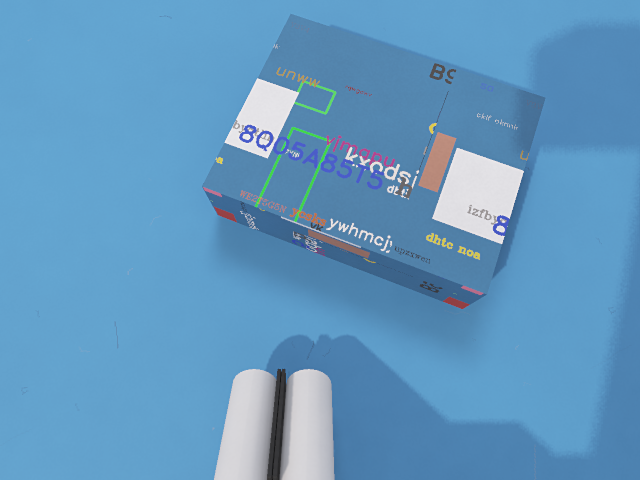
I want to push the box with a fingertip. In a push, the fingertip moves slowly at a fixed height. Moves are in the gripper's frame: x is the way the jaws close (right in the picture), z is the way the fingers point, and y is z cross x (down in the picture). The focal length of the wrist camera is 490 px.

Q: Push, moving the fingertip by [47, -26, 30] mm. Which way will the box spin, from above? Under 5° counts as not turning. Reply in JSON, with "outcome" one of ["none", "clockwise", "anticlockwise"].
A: {"outcome": "anticlockwise"}

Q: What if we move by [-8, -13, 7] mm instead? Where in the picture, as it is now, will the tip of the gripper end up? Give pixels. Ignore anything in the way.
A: [254, 335]

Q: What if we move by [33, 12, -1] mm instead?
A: [393, 418]
